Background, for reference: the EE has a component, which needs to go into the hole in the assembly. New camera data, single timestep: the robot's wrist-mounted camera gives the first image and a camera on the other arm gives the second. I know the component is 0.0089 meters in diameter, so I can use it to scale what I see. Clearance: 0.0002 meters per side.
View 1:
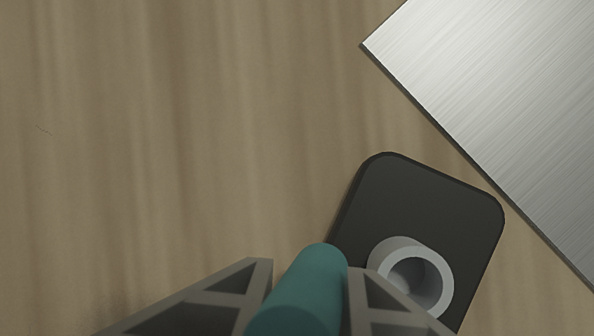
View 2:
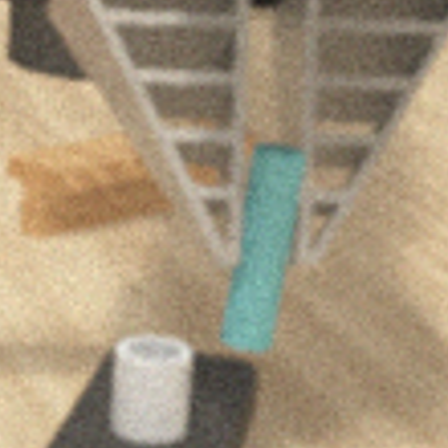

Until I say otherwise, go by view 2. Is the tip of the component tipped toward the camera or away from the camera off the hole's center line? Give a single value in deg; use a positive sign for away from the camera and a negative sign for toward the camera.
-4
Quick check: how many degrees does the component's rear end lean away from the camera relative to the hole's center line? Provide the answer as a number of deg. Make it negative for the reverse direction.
4
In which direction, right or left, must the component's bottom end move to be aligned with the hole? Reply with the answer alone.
Left
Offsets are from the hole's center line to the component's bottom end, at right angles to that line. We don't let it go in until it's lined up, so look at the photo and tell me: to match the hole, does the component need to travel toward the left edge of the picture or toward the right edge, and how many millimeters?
Toward the left edge, 15.4 mm
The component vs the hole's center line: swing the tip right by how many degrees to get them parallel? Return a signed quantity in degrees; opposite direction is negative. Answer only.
5
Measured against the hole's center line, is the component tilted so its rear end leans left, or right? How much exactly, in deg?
Right, 5°
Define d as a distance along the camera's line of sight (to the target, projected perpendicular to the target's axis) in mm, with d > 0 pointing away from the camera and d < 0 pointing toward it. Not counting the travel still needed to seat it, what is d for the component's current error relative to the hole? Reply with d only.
1.6
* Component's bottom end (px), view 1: [321, 270]
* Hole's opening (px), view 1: [414, 285]
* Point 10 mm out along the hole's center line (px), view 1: [428, 299]
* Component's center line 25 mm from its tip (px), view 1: [299, 321]
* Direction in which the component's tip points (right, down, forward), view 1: [0.13, -0.03, 0.99]
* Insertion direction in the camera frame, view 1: [0.03, 0.02, 1.00]
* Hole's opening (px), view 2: [154, 350]
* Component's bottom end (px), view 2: [245, 342]
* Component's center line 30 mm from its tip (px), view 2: [276, 169]
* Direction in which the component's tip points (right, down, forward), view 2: [-0.14, 0.94, 0.30]
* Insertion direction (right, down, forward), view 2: [-0.05, 0.93, 0.37]
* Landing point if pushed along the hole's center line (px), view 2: [244, 354]
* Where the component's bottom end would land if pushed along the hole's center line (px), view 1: [320, 267]
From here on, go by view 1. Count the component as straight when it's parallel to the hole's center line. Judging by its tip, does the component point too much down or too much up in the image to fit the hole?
up
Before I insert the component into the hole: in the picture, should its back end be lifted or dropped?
Lifted
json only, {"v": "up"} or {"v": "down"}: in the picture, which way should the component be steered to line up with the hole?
{"v": "down"}
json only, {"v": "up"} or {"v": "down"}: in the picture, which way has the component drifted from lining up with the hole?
{"v": "up"}
